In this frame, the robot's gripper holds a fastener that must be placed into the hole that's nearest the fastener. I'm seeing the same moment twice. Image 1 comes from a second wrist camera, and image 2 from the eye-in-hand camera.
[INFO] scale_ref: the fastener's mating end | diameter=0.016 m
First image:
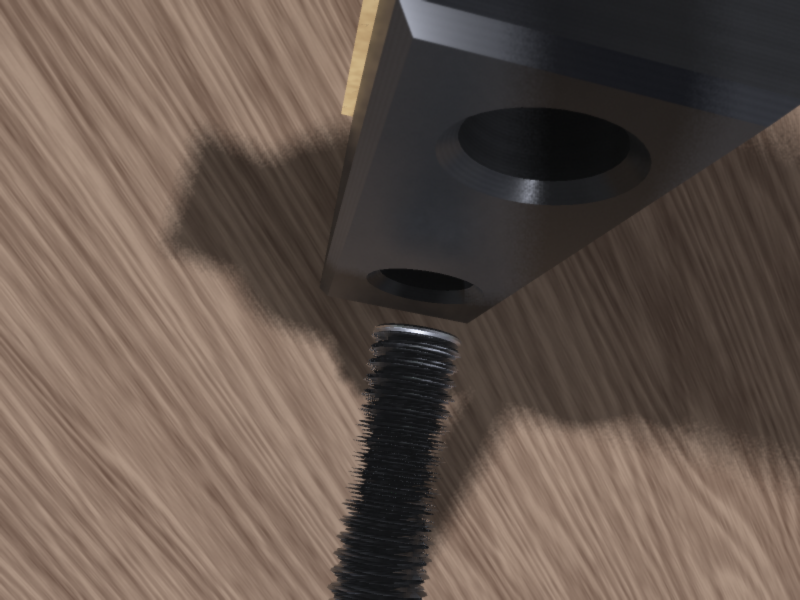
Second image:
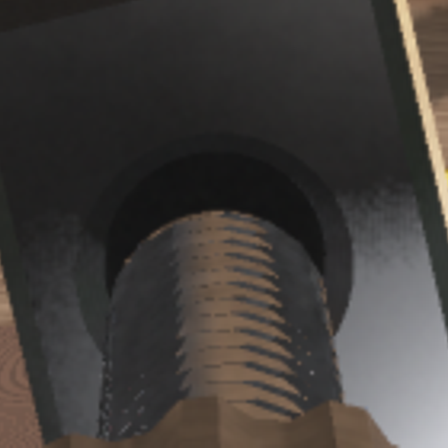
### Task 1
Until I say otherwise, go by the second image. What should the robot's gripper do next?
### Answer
It's lined up and straight, so push it straight in.
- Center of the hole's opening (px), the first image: [424, 287]
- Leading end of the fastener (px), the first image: [417, 334]
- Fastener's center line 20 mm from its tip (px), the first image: [399, 451]
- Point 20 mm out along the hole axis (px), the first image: [407, 400]
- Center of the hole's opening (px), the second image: [215, 270]
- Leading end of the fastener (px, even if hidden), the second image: [217, 314]
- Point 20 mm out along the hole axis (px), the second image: [220, 381]
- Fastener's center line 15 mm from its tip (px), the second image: [221, 404]
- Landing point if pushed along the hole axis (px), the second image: [215, 271]
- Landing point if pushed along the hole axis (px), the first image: [424, 287]
